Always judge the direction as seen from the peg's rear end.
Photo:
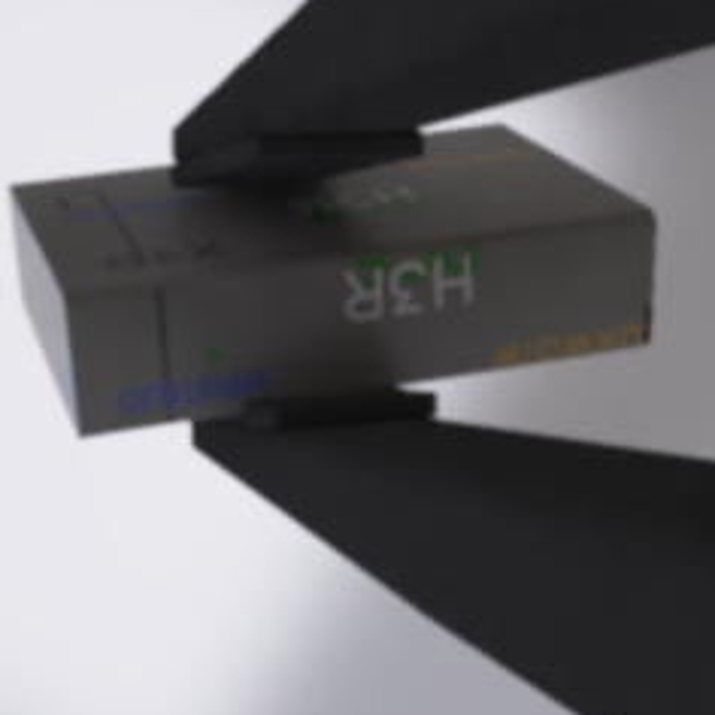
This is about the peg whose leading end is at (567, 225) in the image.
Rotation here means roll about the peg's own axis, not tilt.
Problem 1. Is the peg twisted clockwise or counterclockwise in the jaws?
clockwise
